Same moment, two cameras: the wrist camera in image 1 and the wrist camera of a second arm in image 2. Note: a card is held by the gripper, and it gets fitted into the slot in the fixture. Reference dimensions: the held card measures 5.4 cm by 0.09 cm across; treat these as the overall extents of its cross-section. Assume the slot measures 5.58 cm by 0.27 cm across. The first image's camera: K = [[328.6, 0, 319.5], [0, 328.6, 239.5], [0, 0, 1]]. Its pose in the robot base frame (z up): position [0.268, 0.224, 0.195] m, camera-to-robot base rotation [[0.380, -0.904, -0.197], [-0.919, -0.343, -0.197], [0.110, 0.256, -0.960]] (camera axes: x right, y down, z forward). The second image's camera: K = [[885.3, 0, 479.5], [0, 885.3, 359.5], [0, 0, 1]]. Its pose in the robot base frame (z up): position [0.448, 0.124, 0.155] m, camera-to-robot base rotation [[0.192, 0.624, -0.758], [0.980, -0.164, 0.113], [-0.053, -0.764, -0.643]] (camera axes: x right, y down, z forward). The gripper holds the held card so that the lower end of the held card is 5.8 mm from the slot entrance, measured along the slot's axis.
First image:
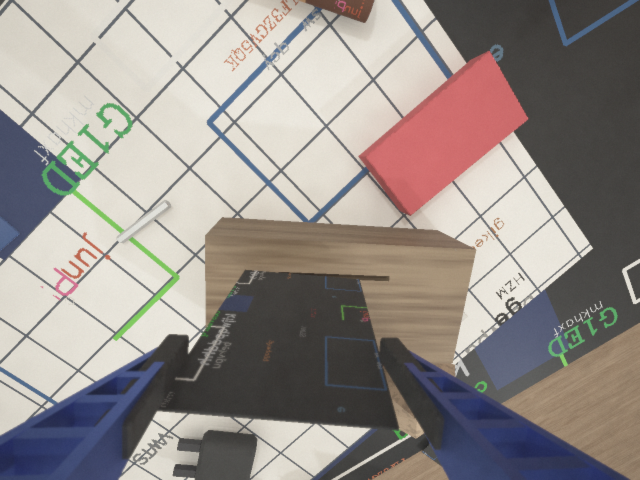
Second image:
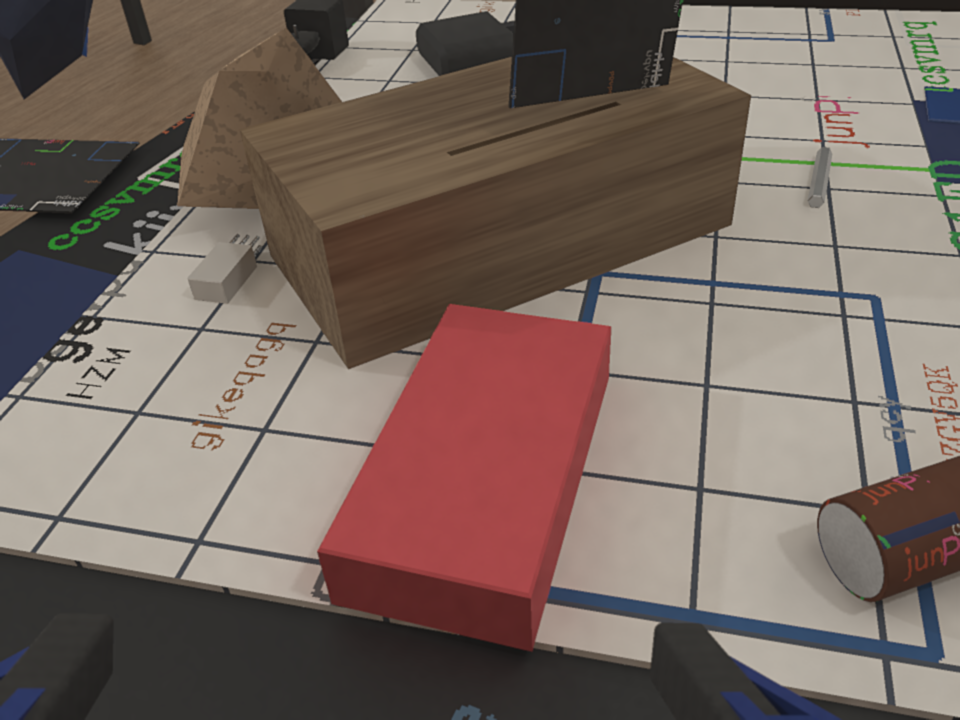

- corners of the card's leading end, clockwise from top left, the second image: (512, 107), (662, 84), (664, 85), (514, 108)
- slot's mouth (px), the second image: (536, 127)
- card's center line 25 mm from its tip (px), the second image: (603, 3)

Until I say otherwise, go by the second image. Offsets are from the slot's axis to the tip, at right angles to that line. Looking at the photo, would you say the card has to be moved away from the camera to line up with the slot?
No

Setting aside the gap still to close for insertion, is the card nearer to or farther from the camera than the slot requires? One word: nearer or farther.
farther

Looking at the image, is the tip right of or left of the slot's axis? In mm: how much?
right, 15.3 mm

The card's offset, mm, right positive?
15.3 mm
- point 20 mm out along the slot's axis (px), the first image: (342, 293)
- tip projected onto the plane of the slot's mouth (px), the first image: (301, 271)

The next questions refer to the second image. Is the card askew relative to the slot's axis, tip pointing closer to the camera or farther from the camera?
closer

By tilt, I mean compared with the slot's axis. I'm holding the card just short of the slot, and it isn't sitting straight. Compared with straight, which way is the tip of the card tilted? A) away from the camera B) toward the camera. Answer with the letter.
B
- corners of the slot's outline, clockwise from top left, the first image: (278, 271), (389, 276), (389, 281), (278, 277)
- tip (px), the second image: (591, 96)

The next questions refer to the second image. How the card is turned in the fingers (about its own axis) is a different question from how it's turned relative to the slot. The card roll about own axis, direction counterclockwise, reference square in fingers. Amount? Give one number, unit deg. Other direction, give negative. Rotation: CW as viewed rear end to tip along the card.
0
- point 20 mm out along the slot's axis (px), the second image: (536, 57)
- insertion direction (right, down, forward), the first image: [-0.11, -0.26, 0.96]
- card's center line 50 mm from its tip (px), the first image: (292, 331)
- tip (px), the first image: (302, 275)
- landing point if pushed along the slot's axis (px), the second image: (591, 115)
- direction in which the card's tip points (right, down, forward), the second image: [-0.05, 0.81, 0.58]
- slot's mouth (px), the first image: (335, 276)
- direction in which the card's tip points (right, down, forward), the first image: [0.02, -0.26, 0.96]

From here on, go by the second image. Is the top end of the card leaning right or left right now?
Right
